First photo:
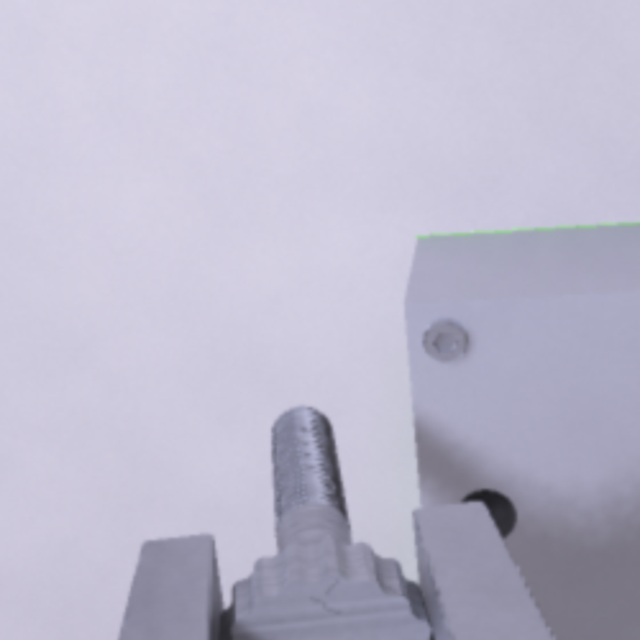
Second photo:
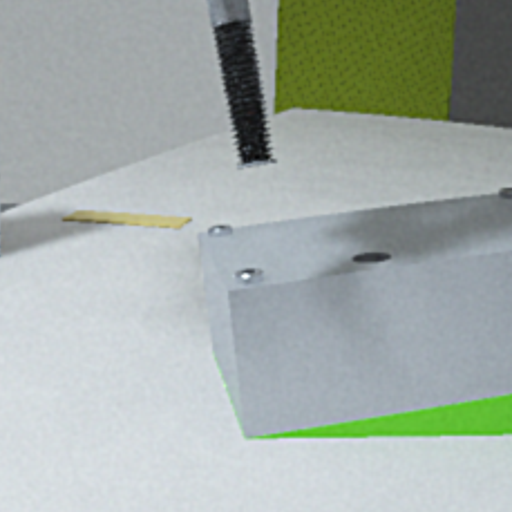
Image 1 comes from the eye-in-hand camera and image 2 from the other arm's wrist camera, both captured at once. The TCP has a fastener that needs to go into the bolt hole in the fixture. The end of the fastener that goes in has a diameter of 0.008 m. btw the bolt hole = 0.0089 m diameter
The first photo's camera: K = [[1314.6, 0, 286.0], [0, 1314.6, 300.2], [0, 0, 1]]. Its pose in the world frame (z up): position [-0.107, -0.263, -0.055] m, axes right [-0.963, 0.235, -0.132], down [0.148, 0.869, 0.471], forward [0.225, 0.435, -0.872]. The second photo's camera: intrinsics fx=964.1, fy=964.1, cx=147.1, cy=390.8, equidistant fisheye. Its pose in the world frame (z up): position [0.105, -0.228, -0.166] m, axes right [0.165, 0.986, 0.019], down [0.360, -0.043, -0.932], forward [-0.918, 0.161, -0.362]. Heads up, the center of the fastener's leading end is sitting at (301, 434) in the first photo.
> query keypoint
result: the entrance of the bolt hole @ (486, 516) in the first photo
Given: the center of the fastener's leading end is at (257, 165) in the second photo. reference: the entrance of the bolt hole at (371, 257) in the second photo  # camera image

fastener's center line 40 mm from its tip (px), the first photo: (320, 595)
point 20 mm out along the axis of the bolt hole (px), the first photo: (485, 588)
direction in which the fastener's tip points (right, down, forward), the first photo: [-0.03, -0.29, 0.96]
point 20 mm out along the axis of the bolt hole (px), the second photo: (363, 168)
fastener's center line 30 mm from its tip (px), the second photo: (229, 12)
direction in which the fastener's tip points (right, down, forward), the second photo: [0.17, 0.97, 0.19]
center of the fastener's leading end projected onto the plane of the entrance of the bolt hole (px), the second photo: (272, 300)
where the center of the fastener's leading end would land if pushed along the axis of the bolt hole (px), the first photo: (328, 356)

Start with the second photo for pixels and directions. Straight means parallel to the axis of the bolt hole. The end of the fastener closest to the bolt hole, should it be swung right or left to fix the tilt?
It should be swung left.

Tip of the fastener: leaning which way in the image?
Right

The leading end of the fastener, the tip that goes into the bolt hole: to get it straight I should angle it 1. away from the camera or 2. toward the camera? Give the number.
1

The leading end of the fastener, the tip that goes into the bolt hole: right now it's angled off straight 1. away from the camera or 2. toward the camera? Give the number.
2

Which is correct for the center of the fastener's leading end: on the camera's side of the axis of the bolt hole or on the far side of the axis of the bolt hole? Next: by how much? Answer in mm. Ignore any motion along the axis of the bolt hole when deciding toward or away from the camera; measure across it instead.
camera's side, 26 mm

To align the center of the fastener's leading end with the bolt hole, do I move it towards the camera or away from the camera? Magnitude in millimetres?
away, 26 mm
